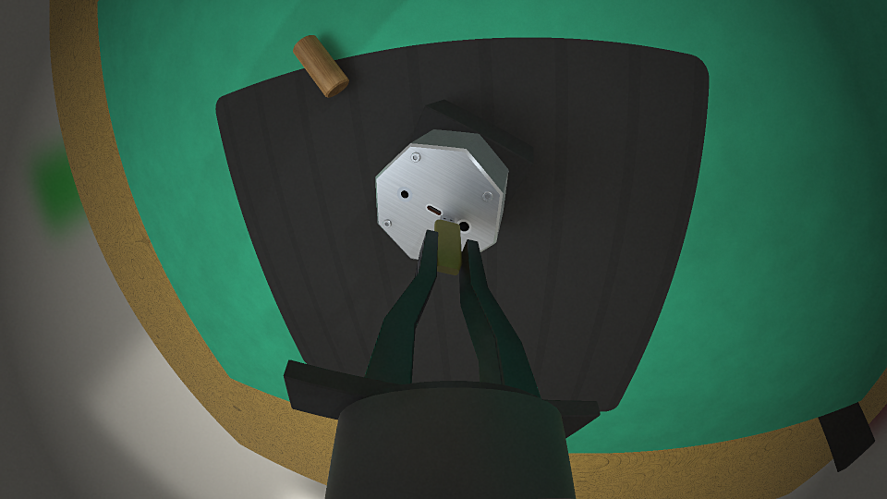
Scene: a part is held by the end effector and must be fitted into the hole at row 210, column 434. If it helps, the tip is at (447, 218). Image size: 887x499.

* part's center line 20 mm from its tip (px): (447, 239)
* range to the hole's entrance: 18.2 cm
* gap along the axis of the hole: 1.2 mm
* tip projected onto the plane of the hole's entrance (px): (447, 217)
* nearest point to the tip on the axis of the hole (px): (433, 211)
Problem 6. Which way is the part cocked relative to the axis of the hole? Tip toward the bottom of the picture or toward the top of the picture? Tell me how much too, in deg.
7° up
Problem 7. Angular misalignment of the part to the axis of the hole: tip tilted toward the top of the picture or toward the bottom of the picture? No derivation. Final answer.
up
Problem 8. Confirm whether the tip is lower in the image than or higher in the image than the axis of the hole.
lower
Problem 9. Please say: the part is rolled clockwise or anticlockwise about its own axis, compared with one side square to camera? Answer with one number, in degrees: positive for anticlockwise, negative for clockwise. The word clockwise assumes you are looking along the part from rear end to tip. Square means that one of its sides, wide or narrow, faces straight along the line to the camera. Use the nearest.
-17
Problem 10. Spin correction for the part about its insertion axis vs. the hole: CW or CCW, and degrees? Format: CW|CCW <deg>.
CW 8
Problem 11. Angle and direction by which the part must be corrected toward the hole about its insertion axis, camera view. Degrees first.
8° clockwise
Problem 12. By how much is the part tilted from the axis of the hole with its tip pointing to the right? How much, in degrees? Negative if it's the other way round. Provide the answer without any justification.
-14
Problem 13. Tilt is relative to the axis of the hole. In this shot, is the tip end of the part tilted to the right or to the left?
It's tilted to the left.
